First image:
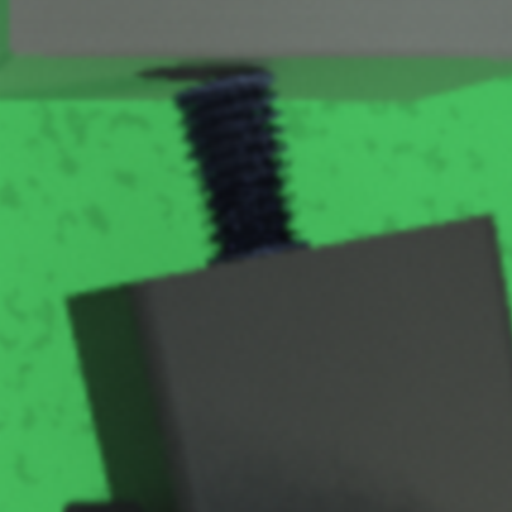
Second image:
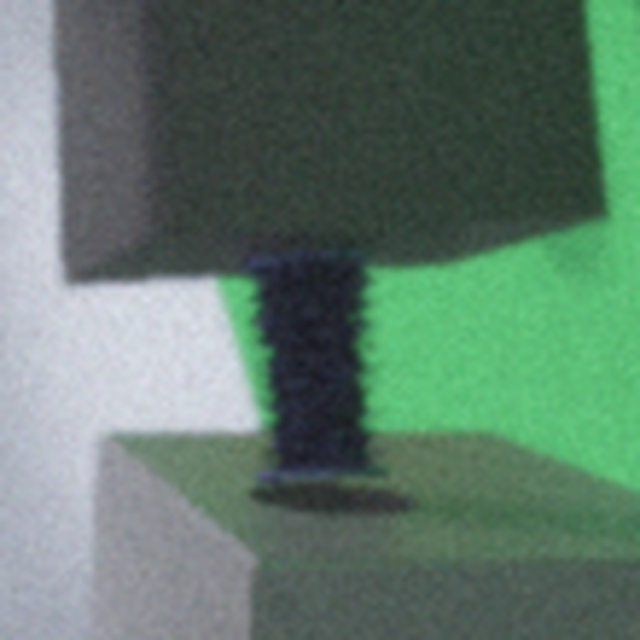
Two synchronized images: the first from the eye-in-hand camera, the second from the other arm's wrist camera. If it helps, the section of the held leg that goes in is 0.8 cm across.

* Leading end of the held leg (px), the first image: (222, 84)
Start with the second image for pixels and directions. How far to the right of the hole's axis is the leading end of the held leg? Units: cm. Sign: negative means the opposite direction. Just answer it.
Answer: -0.05
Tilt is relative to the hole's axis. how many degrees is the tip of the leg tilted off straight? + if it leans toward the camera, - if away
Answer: +10°
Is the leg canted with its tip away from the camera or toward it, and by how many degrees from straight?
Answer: Tip toward the camera, 10°
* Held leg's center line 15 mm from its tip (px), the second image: (306, 225)
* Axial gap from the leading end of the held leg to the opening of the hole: 0.09 cm
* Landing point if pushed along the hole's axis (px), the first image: (222, 72)
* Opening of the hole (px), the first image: (201, 72)
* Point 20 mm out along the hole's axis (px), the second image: (348, 152)
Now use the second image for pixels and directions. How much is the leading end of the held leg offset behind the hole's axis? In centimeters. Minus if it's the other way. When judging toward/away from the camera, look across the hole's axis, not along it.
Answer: 0.15
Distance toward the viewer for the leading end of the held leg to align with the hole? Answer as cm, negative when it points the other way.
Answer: 0.15
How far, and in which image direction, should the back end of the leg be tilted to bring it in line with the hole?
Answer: 6° to the right
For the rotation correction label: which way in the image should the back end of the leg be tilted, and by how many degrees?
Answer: Right, 6°
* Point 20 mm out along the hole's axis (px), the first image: (199, 339)
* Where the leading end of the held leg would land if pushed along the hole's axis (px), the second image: (321, 493)
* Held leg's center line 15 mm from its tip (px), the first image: (262, 281)
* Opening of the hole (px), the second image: (330, 498)
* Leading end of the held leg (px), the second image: (322, 478)
